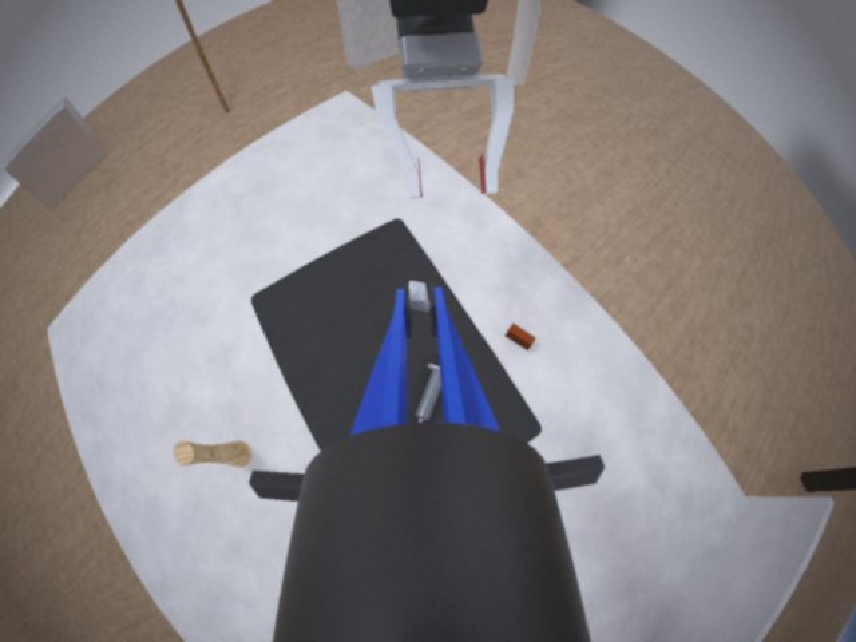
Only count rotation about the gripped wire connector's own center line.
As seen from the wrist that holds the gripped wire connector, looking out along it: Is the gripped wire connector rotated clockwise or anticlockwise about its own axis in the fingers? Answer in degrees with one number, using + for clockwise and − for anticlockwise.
+18
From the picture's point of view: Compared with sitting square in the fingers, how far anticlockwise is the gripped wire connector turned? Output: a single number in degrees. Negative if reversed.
-18
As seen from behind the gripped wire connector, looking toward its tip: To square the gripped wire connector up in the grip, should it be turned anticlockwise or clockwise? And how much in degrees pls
18 deg anticlockwise
